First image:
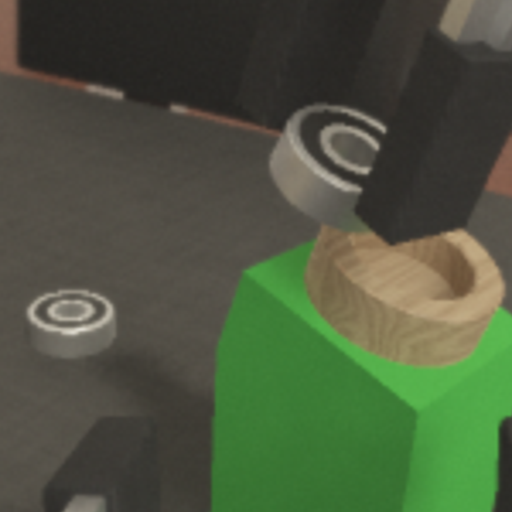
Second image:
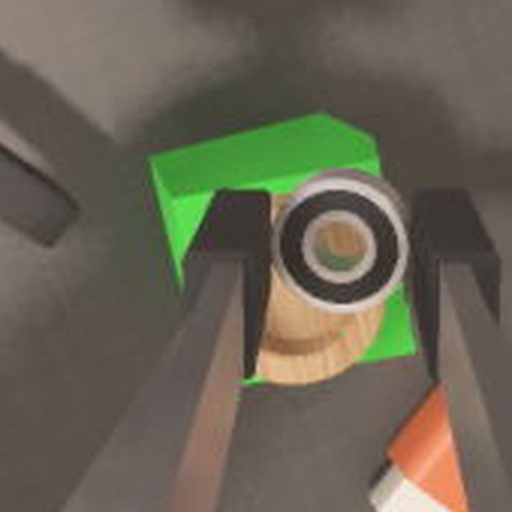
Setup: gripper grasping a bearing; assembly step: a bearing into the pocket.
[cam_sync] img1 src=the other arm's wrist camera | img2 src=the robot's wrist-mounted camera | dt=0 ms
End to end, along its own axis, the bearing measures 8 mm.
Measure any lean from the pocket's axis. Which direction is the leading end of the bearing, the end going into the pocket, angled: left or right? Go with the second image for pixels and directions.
right
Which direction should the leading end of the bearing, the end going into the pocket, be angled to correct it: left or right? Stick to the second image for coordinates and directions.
left
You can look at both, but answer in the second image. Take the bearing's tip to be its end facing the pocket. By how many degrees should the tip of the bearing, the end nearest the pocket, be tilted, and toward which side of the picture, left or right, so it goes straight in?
8.0° to the left
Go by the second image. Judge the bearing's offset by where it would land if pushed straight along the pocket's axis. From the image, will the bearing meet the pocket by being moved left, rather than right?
Yes
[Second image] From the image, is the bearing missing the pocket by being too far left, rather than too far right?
No
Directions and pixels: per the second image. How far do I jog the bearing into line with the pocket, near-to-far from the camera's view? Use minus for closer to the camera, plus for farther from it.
+16.6 mm
